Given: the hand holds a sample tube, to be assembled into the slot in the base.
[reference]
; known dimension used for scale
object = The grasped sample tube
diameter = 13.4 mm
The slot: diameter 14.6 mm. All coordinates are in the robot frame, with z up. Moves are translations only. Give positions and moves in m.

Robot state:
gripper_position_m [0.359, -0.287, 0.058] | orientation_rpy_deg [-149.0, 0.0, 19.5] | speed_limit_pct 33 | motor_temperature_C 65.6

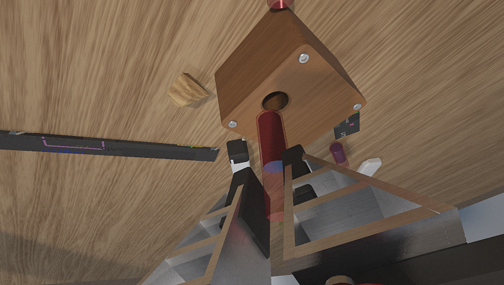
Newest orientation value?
[-149.0, 0.0, 19.5]
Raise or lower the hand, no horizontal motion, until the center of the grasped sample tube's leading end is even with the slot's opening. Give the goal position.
[0.359, -0.287, 0.048]
